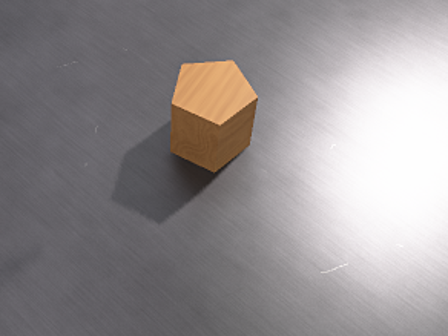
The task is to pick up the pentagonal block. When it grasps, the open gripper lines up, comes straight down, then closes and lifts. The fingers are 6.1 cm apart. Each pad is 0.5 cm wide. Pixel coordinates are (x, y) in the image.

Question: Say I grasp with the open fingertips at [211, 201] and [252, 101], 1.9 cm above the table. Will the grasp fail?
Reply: Yes.
